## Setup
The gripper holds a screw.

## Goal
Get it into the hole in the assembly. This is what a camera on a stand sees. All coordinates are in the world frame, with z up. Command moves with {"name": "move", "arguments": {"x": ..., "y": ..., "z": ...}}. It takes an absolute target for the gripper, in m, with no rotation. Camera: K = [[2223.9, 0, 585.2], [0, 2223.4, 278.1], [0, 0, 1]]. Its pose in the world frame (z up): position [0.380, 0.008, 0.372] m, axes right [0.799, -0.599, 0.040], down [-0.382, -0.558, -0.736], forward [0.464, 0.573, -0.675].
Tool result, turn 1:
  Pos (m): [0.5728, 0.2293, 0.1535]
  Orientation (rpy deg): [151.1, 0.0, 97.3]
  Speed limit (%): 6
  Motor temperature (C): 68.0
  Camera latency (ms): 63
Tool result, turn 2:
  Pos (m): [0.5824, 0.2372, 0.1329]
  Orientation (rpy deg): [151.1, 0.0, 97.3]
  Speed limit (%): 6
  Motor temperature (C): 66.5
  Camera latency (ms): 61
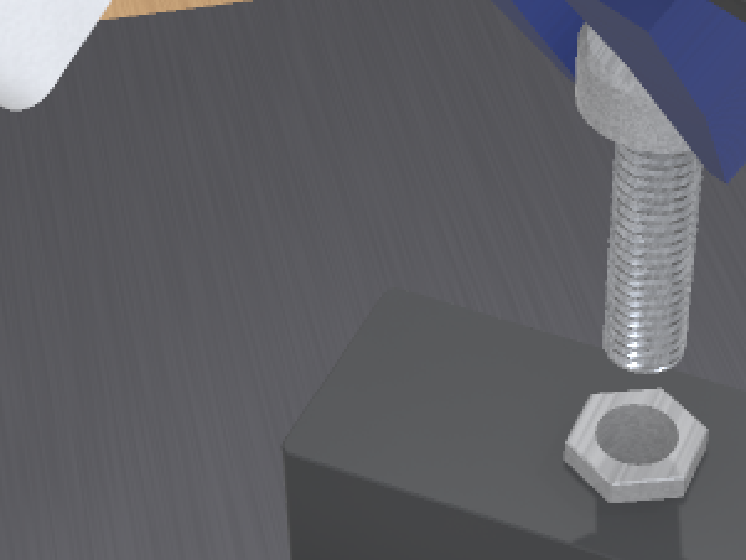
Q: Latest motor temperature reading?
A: 66.5 C
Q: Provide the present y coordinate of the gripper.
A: 0.2372
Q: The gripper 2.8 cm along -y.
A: {"name": "move", "arguments": {"x": 0.5824, "y": 0.2092, "z": 0.1329}}
